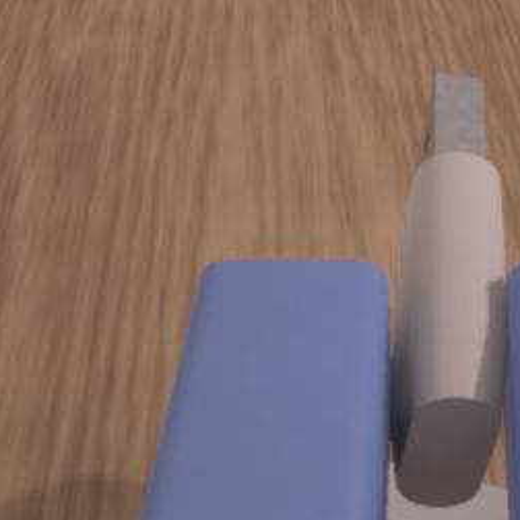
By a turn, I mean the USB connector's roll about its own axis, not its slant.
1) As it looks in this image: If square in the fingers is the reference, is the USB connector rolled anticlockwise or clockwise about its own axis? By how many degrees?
11 deg clockwise
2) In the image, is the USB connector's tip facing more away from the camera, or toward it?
Away
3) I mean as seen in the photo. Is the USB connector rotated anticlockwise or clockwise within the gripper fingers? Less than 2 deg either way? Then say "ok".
Clockwise
